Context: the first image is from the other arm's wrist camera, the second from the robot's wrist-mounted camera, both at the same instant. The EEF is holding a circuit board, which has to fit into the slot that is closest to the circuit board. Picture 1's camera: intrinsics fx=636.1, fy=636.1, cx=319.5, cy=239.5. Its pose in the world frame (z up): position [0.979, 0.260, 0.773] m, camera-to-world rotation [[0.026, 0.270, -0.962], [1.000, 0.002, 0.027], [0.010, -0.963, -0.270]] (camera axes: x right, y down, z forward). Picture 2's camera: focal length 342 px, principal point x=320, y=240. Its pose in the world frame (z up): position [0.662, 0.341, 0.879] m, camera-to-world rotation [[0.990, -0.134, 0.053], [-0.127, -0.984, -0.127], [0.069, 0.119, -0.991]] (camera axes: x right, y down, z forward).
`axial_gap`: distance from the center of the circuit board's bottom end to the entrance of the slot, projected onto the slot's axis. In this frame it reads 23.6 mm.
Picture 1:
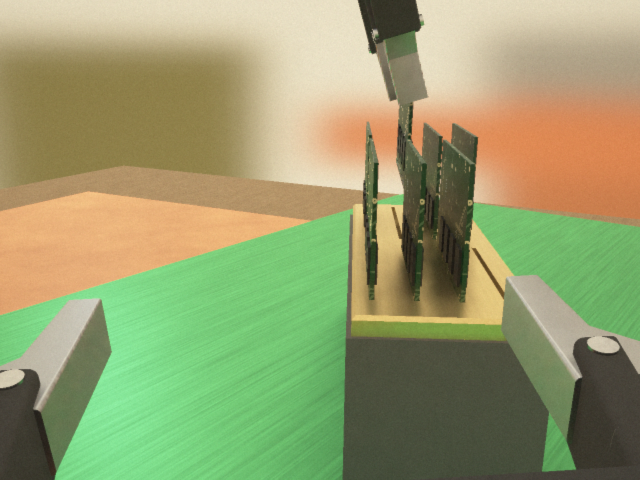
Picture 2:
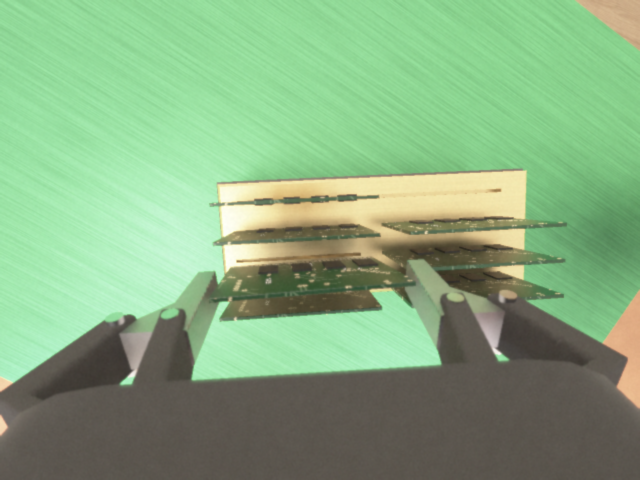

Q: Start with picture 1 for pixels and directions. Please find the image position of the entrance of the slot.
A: x=396, y=221
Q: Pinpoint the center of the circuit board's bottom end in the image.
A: x=401, y=176
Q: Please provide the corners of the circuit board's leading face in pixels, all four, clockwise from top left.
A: x=396, y=163, x=399, y=163, x=408, y=193, x=404, y=193
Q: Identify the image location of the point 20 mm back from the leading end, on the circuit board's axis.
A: x=403, y=137
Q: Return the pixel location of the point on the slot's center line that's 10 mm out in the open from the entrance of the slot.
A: x=397, y=202
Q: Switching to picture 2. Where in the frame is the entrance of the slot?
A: x=299, y=257
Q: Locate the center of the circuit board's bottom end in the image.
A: x=302, y=262
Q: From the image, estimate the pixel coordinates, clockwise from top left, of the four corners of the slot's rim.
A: x=237, y=259, x=359, y=252, x=359, y=255, x=238, y=263
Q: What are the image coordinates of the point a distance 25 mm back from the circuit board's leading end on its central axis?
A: x=307, y=273
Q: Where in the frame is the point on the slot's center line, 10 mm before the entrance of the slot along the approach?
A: x=299, y=260
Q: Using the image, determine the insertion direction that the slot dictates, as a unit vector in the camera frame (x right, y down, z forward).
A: [-0.07, -0.12, 0.99]
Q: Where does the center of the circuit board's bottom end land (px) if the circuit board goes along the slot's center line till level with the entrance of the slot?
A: x=302, y=254
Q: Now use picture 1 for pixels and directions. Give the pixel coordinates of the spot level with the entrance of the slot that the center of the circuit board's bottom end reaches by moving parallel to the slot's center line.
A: x=399, y=222
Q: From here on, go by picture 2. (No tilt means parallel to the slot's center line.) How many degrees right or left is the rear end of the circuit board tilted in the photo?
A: 4° right.
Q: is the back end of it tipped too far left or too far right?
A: right
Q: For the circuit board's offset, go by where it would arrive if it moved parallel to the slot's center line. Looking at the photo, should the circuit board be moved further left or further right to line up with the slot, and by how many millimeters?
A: Further left, 1.7 mm
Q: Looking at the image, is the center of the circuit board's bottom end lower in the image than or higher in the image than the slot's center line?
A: Higher
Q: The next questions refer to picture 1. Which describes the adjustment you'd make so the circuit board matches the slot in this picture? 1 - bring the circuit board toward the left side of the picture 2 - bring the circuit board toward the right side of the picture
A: 1
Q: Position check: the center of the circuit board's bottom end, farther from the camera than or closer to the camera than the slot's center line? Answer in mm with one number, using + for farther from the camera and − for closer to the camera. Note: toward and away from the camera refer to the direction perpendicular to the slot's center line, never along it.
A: -1.6
